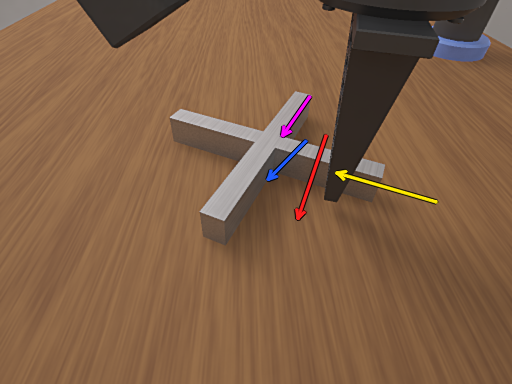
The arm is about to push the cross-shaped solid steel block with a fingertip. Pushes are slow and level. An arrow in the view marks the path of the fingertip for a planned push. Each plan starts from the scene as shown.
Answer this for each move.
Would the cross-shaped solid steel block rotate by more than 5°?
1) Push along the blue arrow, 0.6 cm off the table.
Yes.
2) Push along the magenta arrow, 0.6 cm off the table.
No.
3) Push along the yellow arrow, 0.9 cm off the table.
No.
